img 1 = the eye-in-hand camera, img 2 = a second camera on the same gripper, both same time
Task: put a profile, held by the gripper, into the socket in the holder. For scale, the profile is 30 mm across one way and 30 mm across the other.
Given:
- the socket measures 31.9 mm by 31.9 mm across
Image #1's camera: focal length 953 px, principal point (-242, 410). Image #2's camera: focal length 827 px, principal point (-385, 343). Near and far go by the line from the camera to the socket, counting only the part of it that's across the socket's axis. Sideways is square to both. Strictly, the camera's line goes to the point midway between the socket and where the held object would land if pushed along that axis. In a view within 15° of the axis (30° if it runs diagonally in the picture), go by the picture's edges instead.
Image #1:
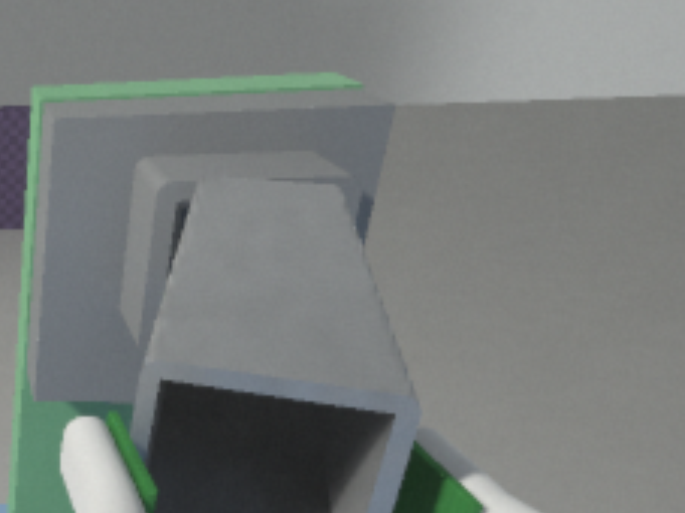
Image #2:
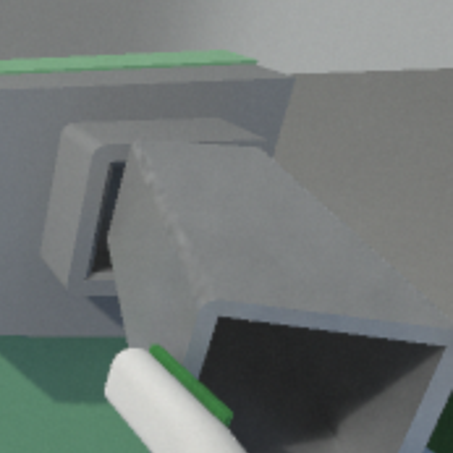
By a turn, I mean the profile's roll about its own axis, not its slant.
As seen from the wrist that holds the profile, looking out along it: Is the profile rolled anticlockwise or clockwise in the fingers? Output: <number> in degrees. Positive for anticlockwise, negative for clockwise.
0
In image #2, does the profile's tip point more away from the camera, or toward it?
Away
